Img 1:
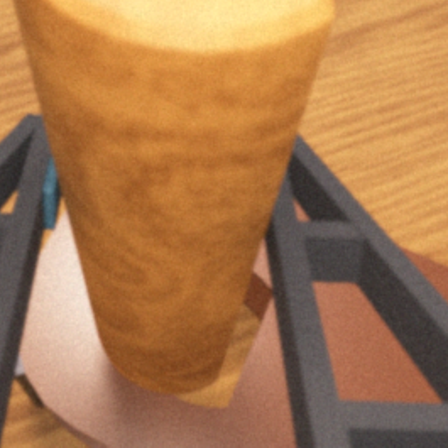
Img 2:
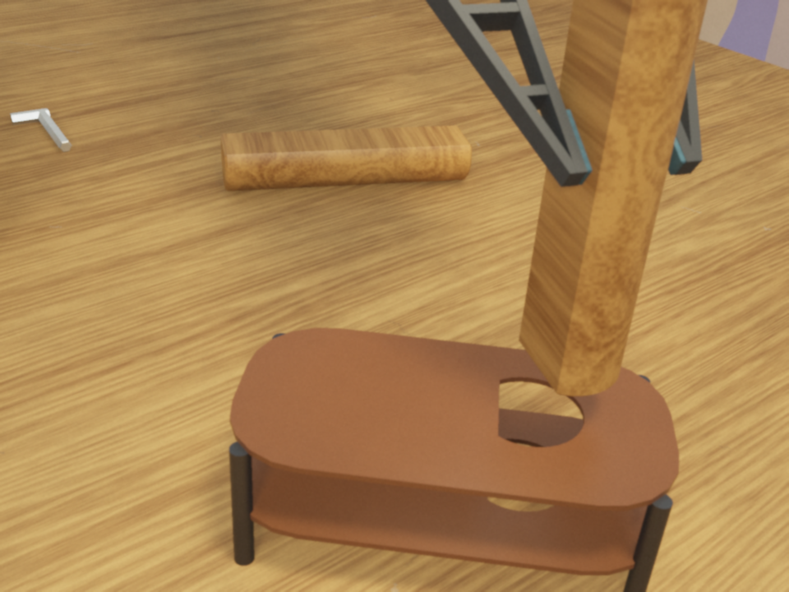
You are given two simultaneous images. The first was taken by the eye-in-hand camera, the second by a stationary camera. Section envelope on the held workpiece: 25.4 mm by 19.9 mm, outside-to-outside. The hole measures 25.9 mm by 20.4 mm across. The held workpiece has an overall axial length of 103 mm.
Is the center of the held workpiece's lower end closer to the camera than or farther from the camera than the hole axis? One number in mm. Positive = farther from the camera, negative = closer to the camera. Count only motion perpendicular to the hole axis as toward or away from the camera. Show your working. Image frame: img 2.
Img 2: tip at (564, 364), hole at (530, 410)
Img 1: tip at (172, 312), hole at (212, 328)
Let g be the gap along the axis, d the offset away from img 2's camera, and s the offset to the right in img 2
s ≈ 5.8 mm
In img 2 it looks 12.0 mm out along the axis: 0.78 g + 0.62 d - 0.01 s = 12.0
In img 1 it looks 0.7 mm out along the axis: 0.24 g - 0.92 d + 0.3 s = 0.7
Solving: g = 12.1 mm, d = 4.3 mm
Answer: 4.3
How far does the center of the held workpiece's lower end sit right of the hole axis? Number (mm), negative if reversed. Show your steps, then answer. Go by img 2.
Tip at (564, 364), hole at (530, 410)
Gap along the axis ≈ 12.0 mm
Pushed straight in, it lands at (556, 404)
Its miss has a component of 24.7 px right
Scale that way ≈ 4.23 px/mm
Offset = 24.7 / 4.23 = 5.8 mm
Answer: 5.8
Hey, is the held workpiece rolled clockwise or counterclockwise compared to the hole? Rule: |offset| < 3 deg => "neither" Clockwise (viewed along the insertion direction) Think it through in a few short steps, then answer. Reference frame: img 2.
Across its tip, its midline runs from (529, 370) to (598, 359)
Matched to the hole, that would run from (525, 360) to (603, 369)
So it's rolled about 24° counterclockwise
Answer: Counterclockwise
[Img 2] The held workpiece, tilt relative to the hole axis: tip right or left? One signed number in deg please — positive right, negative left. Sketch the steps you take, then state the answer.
Tip at (564, 364)
50 mm back along its center line: (602, 169)
If it were straight, that would be at (602, 169)
The difference has a component of 0.0 px right
At about 4.95 px/mm, that's 0.0 / 4.95 = 0.0 mm
Its top leans asin(0.0 / 50) = 0° that way
Answer: 0
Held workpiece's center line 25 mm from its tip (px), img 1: (175, 265)
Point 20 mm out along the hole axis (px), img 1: (219, 297)
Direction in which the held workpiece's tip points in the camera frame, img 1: [0.01, 0.53, 0.85]
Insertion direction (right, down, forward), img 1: [0.01, 0.53, 0.85]
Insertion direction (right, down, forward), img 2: [-0.06, 0.84, 0.54]
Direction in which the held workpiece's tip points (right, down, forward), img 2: [-0.06, 0.84, 0.54]
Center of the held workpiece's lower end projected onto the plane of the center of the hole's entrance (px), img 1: (171, 330)
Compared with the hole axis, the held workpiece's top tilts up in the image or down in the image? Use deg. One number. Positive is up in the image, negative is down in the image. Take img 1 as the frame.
0
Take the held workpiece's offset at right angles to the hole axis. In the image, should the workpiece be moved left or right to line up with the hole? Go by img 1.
Right
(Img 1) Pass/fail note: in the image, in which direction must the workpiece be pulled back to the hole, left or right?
Right
